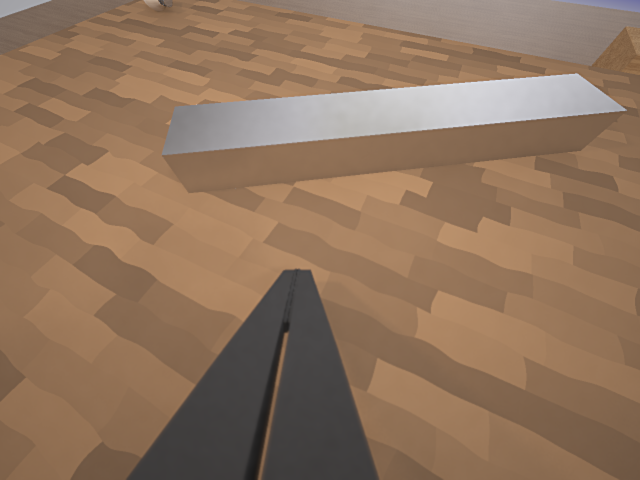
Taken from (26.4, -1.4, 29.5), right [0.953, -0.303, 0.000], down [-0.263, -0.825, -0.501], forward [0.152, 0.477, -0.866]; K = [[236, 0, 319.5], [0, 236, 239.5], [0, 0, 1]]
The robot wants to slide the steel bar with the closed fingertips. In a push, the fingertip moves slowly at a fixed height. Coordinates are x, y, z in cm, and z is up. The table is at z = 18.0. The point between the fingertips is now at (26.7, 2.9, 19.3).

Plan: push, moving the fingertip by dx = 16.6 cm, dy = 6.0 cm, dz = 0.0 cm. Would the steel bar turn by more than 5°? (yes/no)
yes

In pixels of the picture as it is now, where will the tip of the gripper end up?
(507, 127)

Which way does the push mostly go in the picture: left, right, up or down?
right

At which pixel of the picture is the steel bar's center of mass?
(393, 130)

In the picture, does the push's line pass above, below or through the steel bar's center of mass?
Below it

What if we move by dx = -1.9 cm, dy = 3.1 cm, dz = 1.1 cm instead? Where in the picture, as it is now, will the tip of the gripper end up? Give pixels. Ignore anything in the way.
(240, 216)
